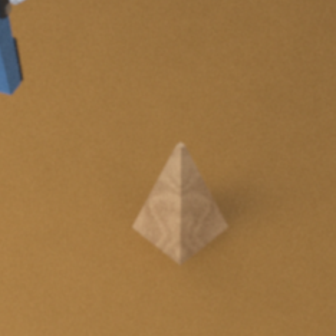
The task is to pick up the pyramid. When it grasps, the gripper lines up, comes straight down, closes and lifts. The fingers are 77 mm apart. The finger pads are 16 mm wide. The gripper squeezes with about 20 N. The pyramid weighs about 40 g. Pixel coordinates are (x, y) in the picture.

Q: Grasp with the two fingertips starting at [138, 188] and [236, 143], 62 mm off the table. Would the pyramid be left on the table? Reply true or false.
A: false
